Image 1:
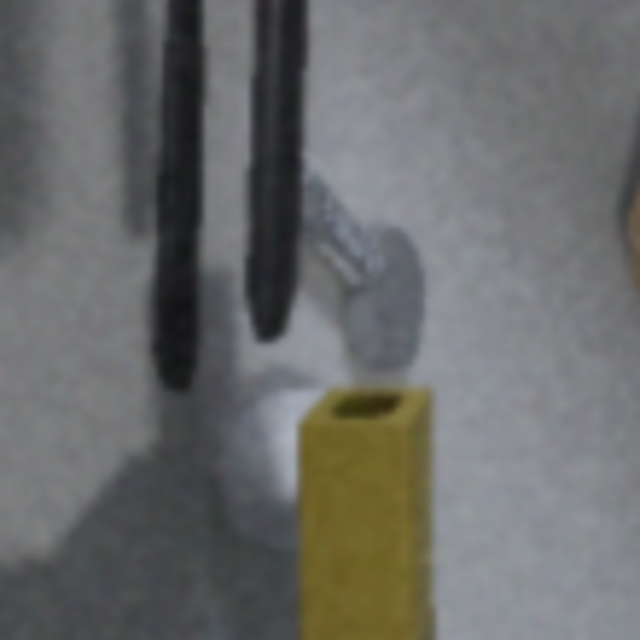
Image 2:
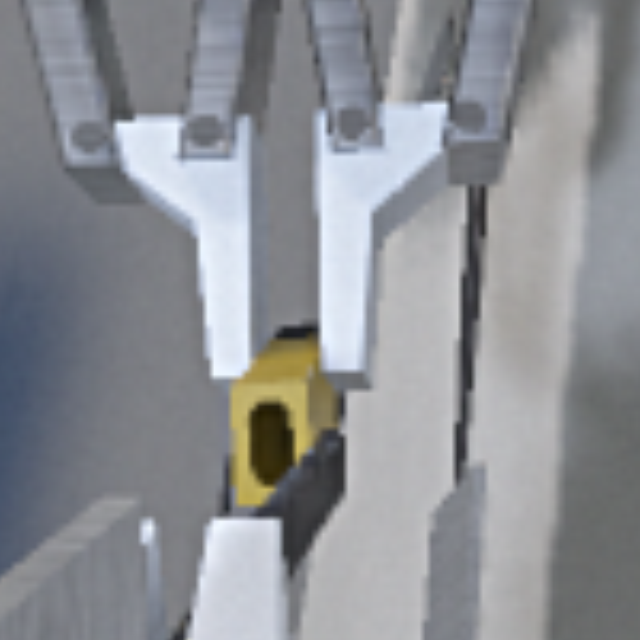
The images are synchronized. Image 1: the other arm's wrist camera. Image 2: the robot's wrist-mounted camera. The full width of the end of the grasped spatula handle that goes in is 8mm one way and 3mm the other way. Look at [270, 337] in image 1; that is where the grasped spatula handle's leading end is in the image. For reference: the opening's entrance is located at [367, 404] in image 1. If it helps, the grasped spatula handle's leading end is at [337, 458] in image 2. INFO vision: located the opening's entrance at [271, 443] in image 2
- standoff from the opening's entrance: 5.3 mm
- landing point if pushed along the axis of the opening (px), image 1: [272, 401]
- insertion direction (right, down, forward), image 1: [0.00, 1.00, 0.08]
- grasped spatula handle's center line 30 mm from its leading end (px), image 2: [292, 518]
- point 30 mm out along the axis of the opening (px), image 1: [362, 29]
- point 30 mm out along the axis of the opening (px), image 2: [235, 505]
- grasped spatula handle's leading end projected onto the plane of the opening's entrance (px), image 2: [340, 448]

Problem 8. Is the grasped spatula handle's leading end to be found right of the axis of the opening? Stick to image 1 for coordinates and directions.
no

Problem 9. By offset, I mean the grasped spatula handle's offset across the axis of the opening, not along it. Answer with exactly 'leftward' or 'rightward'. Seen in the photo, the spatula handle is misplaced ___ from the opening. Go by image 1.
leftward

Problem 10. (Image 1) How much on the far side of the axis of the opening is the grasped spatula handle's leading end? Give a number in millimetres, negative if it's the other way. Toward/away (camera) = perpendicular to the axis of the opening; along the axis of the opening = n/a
+2.6

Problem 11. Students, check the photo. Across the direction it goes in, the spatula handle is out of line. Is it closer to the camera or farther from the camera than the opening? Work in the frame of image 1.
Farther
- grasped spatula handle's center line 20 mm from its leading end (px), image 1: [279, 89]
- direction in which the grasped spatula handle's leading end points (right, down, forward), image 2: [0.04, 0.03, 1.00]

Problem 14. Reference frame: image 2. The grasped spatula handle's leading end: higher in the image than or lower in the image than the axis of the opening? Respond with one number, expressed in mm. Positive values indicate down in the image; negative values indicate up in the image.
+0.6
